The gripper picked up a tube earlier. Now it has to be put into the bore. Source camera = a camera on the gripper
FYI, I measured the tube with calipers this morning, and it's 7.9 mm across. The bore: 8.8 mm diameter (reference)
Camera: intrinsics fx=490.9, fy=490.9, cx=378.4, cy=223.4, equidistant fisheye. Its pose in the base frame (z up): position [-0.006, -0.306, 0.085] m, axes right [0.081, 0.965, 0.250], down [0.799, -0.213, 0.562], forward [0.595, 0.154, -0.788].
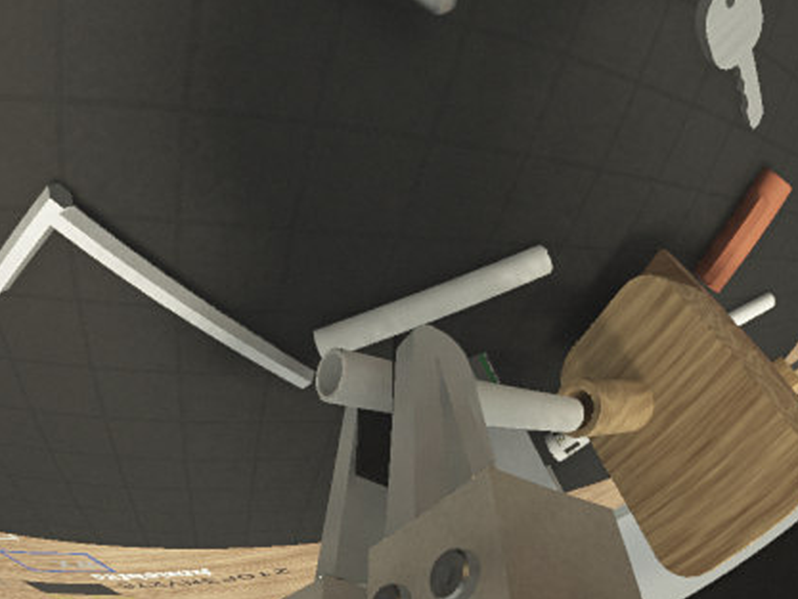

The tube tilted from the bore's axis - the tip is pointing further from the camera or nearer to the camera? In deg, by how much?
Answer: further, 8°
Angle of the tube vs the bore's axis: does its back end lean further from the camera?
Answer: no
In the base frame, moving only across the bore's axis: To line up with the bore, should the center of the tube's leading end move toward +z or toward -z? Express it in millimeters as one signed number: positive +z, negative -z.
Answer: -3
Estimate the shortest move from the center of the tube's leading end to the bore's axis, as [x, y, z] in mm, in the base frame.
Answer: [0.8, -0.5, -2.6]
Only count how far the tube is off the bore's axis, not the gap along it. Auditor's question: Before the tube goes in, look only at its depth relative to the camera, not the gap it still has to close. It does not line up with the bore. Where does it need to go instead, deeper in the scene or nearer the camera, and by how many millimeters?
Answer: Deeper in the scene, 2 mm
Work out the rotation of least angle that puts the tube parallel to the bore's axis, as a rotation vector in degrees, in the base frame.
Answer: [1, 0, 9]
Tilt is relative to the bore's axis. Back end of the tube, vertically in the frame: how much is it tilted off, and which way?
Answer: 5°, up
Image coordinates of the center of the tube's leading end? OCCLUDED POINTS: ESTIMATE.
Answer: (568, 414)
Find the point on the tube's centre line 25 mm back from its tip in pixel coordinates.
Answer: (499, 405)
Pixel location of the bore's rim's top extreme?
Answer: (576, 389)
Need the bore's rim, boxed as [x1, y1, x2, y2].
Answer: [562, 389, 591, 426]
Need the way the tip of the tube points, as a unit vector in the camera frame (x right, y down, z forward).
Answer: [0.79, 0.34, 0.51]
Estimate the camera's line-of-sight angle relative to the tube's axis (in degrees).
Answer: 32°
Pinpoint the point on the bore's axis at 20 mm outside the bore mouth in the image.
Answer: (517, 409)
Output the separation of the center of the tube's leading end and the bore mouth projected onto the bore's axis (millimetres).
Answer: 6 mm
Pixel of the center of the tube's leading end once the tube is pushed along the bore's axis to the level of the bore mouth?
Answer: (584, 413)
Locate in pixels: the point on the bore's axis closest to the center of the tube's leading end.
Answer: (560, 408)
